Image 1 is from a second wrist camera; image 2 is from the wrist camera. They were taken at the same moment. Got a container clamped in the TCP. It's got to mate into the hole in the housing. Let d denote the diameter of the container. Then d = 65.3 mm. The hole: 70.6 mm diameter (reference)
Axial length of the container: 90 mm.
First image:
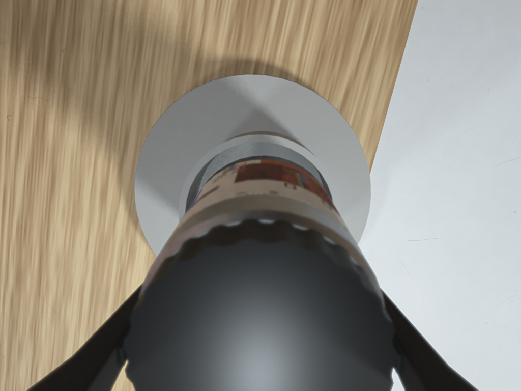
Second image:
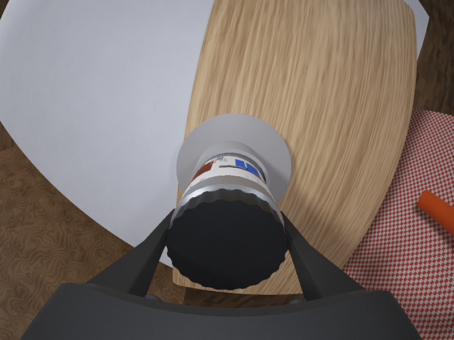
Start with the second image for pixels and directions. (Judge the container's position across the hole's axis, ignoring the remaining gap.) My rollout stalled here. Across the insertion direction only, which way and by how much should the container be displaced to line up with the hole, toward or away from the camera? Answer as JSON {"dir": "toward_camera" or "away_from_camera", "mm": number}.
{"dir": "away_from_camera", "mm": 2.5}

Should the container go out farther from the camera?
Yes

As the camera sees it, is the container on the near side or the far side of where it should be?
the near side

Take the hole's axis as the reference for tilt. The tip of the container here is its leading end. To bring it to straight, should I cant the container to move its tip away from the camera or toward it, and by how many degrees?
Tip toward the camera, 3.9°

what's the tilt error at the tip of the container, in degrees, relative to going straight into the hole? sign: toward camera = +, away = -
-3.9°

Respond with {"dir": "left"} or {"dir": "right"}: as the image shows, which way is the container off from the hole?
{"dir": "left"}

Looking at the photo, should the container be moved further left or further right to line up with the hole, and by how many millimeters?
Further right, 1.8 mm

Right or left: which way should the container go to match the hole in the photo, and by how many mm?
Right, 1.8 mm
